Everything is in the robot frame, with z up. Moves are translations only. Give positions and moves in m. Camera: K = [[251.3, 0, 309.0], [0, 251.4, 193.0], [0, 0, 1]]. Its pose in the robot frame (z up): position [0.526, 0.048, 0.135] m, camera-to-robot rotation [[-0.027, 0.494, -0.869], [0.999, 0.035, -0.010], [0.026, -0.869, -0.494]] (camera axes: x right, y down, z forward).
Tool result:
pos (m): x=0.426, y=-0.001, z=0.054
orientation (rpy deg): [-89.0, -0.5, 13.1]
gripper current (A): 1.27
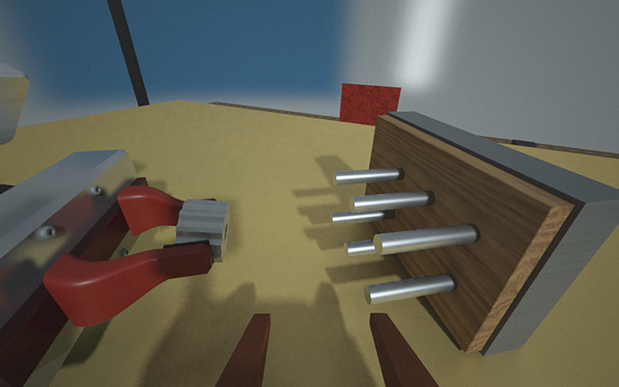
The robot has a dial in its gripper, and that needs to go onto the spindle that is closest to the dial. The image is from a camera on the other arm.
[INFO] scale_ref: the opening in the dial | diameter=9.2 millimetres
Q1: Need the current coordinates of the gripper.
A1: x=0.426, y=-0.001, z=0.054
